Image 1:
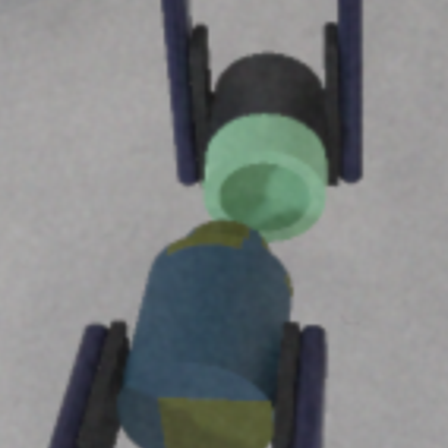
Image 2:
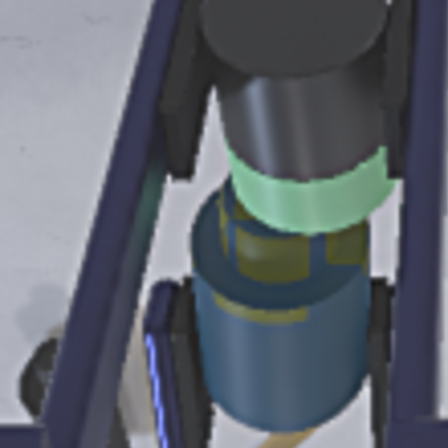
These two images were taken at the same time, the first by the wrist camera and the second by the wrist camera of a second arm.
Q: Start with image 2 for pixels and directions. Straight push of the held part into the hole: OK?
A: No. Swing the held part's rear end 4° right, pivoting on its tip. Shift the held part 5 mm right and 4 mm toward the camera. Then guide it straight in.
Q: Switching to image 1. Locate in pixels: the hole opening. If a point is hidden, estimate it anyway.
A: (264, 198)
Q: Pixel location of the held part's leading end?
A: (227, 252)
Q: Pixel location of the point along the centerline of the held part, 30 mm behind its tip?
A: (197, 411)
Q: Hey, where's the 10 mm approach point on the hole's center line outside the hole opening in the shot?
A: (262, 245)
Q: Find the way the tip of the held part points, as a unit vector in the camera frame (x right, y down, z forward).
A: [0.05, -0.66, 0.75]
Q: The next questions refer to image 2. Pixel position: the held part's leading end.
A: (278, 192)
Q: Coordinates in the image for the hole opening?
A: (317, 161)
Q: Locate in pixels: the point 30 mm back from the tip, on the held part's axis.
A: (286, 352)
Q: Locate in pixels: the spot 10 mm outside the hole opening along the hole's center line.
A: (325, 219)
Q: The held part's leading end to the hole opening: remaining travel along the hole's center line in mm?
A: 9 mm
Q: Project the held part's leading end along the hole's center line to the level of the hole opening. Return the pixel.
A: (269, 142)
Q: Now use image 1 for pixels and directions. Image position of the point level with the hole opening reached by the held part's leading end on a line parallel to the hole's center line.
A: (230, 211)
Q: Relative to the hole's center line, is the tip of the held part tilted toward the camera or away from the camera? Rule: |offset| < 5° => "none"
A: none
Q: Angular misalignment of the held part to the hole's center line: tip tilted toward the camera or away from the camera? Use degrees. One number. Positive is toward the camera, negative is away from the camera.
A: -2
